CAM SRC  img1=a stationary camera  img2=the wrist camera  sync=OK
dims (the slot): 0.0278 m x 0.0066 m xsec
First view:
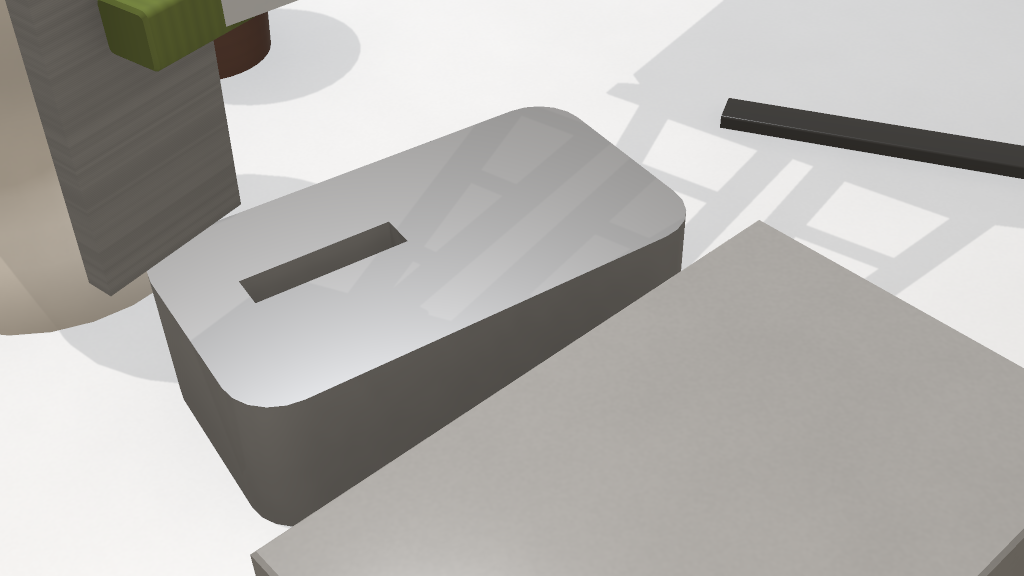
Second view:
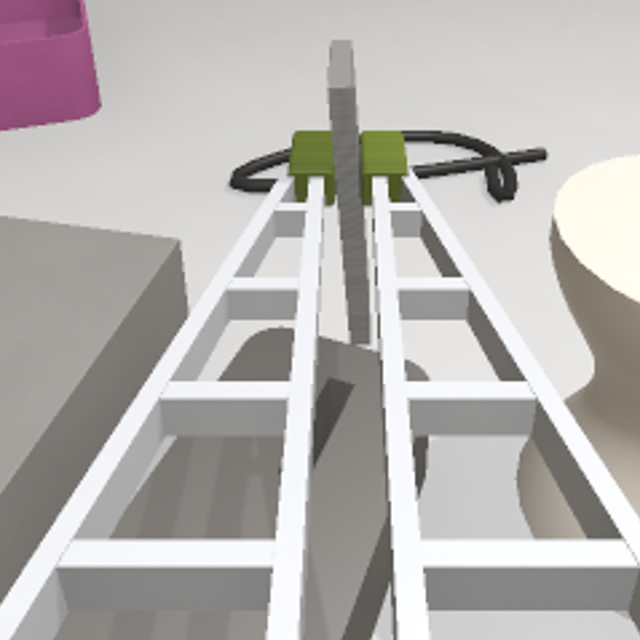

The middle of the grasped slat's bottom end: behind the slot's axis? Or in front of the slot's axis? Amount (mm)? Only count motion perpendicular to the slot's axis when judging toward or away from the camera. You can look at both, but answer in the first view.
In front, 6.2 mm
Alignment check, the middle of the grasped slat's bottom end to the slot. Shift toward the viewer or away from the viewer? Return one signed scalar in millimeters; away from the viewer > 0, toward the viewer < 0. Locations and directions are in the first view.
6.2
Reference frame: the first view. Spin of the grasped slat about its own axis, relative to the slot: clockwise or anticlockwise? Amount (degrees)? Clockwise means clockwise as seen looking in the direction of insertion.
Anticlockwise, 21 degrees
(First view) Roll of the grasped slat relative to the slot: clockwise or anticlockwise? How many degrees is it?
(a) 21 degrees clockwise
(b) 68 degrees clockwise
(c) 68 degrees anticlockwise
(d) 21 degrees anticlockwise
d
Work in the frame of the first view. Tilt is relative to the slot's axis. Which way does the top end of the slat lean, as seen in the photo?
Right
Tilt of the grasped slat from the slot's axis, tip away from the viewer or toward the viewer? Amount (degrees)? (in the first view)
Away, 4 degrees
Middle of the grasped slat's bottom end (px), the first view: (168, 243)
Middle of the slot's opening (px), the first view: (324, 260)
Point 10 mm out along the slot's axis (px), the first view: (316, 212)
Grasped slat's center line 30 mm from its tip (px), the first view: (129, 74)
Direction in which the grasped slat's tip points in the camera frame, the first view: [-0.03, 0.72, 0.69]
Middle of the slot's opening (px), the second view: (318, 425)
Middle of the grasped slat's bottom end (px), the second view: (360, 307)
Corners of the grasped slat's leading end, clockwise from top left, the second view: (349, 273), (368, 272), (371, 345), (350, 346)
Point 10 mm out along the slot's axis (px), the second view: (317, 392)
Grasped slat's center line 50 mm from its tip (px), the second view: (344, 115)
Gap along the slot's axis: 14.2 mm
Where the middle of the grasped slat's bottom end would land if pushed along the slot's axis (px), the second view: (359, 352)
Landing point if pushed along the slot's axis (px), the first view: (186, 313)
